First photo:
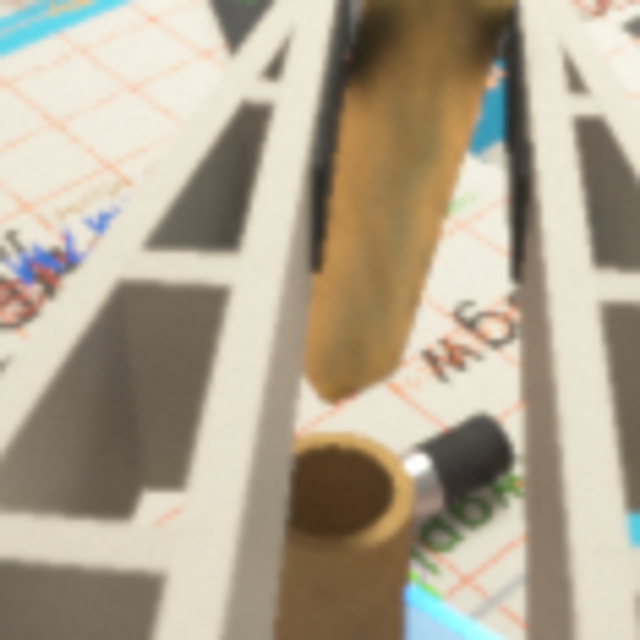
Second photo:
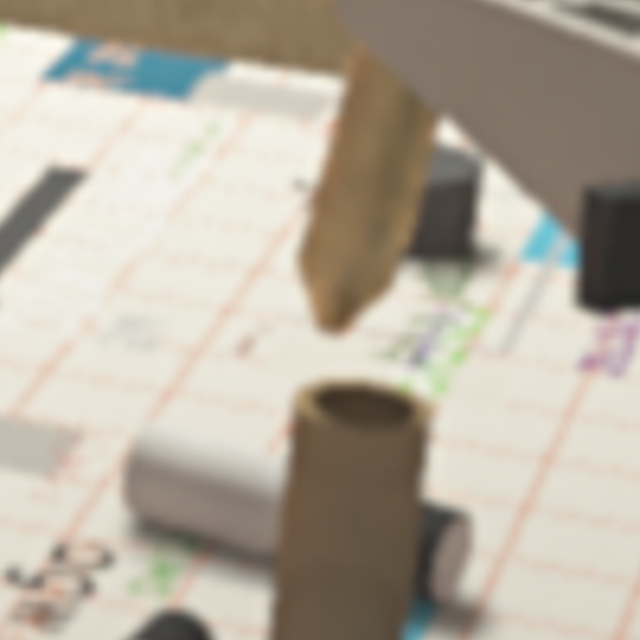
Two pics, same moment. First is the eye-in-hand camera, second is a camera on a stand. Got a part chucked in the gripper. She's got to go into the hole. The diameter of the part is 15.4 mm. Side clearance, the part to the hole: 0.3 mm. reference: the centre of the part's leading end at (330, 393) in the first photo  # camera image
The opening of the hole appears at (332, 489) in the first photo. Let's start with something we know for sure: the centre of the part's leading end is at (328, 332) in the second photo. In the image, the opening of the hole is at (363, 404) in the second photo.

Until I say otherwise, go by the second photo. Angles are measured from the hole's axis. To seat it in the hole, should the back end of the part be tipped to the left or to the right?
left

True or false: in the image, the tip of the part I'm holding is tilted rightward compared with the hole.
False

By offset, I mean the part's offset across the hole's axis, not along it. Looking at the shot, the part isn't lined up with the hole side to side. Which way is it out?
Left

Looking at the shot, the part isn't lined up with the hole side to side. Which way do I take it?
Right

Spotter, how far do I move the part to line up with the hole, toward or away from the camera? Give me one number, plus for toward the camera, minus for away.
+7.6 mm

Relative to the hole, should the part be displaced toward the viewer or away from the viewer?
Toward the viewer

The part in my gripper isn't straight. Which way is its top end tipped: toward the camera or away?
Away from the camera.

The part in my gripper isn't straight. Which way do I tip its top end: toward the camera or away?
Toward the camera.
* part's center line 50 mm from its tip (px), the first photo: (415, 80)
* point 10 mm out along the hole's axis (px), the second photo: (370, 341)
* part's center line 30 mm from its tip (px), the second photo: (381, 141)
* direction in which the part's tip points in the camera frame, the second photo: [-0.22, 0.92, 0.31]
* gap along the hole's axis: 7.7 mm
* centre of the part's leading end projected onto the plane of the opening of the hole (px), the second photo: (322, 380)
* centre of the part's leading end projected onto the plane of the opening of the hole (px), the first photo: (330, 433)
